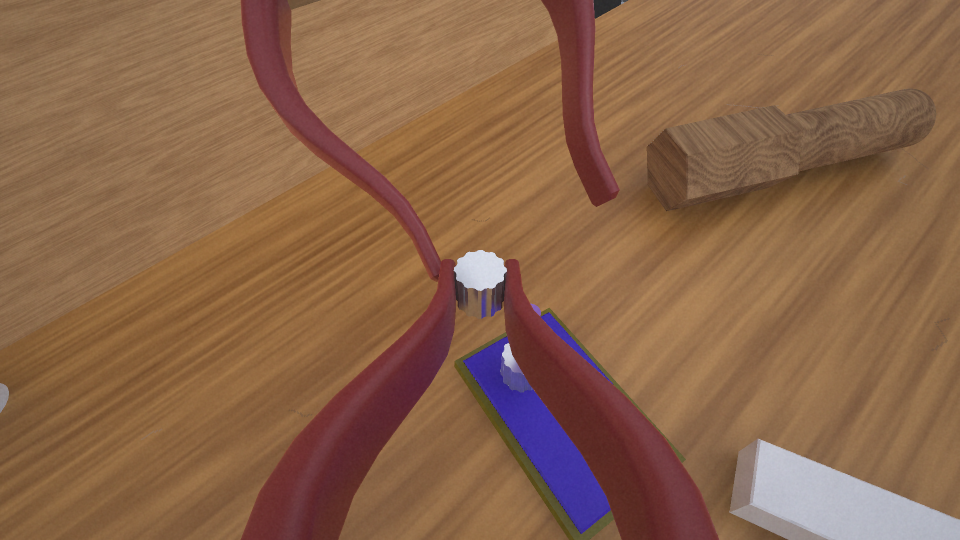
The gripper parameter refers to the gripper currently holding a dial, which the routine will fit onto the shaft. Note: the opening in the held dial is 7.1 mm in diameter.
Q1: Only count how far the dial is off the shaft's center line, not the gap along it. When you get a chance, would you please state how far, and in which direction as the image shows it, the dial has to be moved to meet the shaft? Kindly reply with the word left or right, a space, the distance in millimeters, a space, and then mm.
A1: right 16.4 mm

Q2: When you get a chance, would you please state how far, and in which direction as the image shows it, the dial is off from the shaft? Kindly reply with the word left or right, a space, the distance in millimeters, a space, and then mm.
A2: left 16.4 mm

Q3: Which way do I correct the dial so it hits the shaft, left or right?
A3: right

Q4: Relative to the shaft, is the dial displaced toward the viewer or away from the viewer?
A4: Away from the viewer

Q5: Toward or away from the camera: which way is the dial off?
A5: Away from the camera
